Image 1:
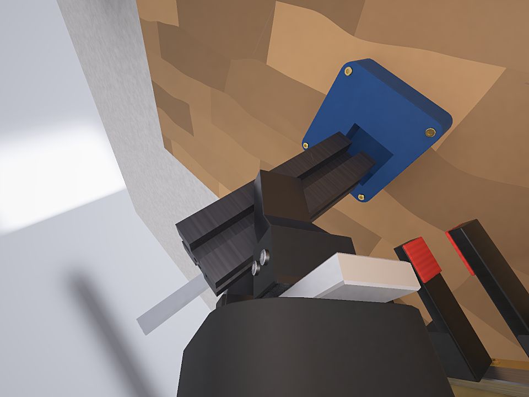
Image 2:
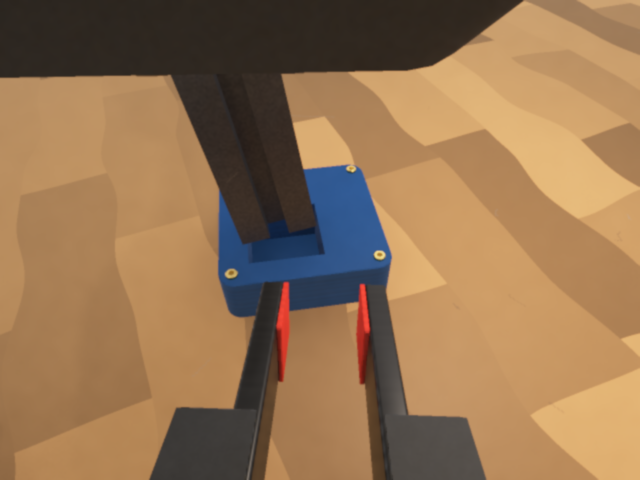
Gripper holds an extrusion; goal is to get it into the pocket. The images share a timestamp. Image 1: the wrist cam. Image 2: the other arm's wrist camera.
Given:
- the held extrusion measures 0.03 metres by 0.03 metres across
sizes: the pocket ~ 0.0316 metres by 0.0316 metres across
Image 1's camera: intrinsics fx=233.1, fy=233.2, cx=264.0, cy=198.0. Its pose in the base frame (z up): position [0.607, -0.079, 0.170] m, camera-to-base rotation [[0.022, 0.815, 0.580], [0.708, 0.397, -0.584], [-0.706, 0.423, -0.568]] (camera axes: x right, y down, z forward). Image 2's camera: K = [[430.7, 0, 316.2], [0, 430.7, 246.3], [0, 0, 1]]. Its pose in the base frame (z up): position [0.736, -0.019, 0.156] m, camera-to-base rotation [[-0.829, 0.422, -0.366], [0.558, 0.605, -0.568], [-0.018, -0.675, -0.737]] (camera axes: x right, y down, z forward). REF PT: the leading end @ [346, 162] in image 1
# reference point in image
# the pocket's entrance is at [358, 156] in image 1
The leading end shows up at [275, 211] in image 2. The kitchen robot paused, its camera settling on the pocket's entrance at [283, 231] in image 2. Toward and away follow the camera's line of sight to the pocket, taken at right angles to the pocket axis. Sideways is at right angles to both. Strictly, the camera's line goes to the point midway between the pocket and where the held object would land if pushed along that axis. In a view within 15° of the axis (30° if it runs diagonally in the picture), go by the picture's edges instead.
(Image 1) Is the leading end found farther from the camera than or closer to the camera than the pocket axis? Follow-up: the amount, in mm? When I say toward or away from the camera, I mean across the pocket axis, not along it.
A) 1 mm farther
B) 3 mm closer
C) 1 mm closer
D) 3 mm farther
D
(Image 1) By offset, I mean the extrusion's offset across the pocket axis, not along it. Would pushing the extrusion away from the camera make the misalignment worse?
Yes
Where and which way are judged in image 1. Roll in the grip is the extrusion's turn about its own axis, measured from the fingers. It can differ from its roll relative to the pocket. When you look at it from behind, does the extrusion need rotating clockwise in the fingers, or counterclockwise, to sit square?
clockwise
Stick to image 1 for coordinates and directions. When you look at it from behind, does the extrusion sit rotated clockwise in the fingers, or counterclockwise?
counterclockwise
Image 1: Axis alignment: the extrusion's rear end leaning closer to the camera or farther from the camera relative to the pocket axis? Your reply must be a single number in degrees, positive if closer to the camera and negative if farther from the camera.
-8
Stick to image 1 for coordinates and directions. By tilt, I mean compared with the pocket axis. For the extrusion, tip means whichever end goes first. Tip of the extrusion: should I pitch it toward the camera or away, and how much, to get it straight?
Away, 8°
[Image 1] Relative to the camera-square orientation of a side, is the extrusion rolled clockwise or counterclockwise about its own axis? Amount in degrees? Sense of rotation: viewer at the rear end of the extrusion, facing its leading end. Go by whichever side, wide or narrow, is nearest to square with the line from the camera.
Counterclockwise, 17 degrees
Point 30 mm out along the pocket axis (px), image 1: [335, 171]
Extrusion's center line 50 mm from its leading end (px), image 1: [293, 198]
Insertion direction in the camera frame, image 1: [0.71, -0.42, 0.57]
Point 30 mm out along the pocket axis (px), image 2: [277, 176]
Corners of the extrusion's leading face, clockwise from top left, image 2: [238, 197], [304, 181], [316, 225], [242, 244]
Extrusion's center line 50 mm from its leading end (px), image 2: [240, 101]
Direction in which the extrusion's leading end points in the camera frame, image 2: [0.16, 0.67, 0.72]
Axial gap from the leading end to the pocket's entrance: 11 mm
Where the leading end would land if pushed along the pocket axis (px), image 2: [277, 229]
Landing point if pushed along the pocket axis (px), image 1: [354, 156]
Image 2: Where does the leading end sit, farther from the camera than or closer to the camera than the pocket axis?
Farther
